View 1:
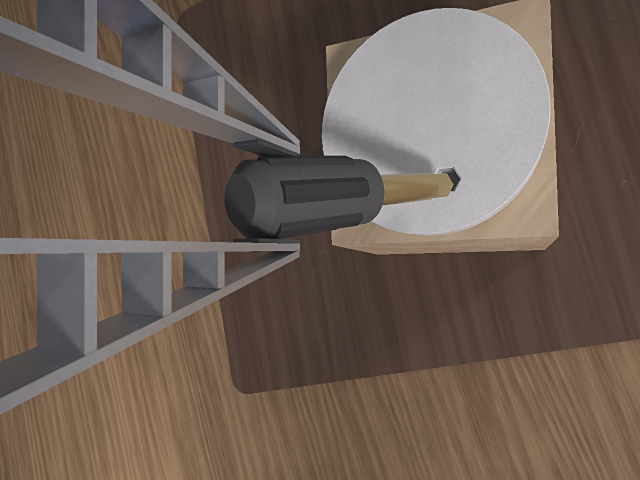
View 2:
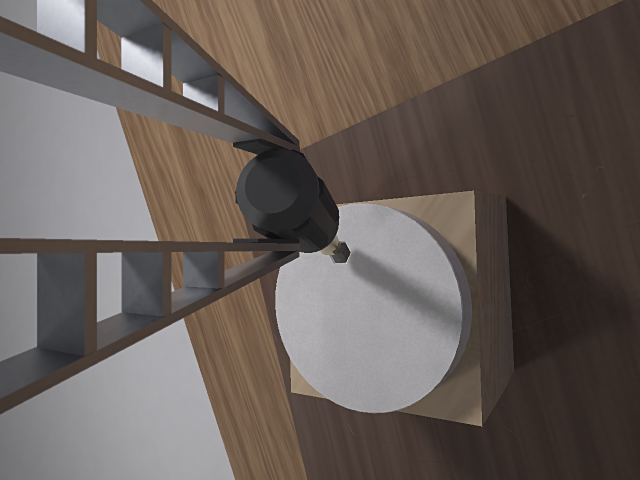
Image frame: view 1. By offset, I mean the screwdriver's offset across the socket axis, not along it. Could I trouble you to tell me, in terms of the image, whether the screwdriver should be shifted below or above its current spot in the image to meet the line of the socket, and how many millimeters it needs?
Above, 3.1 mm
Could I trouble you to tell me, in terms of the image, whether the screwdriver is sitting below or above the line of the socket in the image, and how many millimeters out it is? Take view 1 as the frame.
Below, 3.1 mm
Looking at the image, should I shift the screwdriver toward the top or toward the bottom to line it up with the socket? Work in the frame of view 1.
Shift it toward the top of the image.
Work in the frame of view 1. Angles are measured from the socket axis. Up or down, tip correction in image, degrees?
Down 8°
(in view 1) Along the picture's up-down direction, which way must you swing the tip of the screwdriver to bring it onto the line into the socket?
Downward
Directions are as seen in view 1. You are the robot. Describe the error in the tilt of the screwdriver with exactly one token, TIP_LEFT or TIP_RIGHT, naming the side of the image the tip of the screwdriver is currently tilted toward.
TIP_RIGHT
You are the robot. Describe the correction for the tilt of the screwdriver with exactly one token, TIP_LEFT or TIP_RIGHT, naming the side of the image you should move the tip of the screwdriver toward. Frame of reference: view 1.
TIP_LEFT
